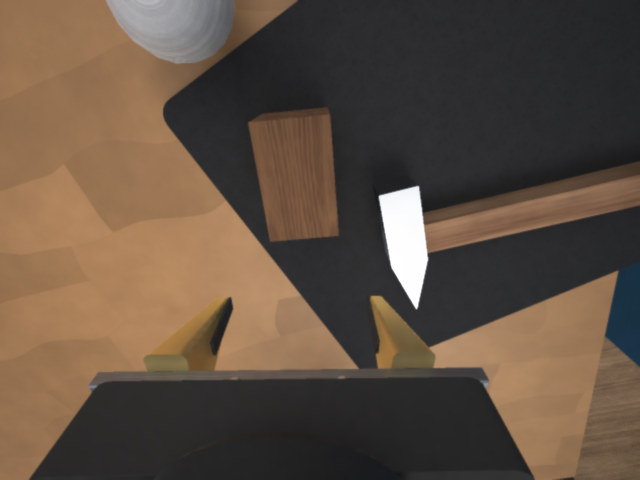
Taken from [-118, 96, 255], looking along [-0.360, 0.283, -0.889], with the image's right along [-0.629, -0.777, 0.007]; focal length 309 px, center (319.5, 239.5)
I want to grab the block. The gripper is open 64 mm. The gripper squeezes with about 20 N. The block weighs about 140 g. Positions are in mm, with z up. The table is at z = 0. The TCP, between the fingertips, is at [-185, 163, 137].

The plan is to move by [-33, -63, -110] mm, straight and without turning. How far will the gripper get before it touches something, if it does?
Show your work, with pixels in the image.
Path of the gripper's tip: [299, 302] to [396, 197]
Height above the table: 137 mm to 27 mm
After 97 mm, a finger hits the block at [332, 221].
Answer: About 97 mm
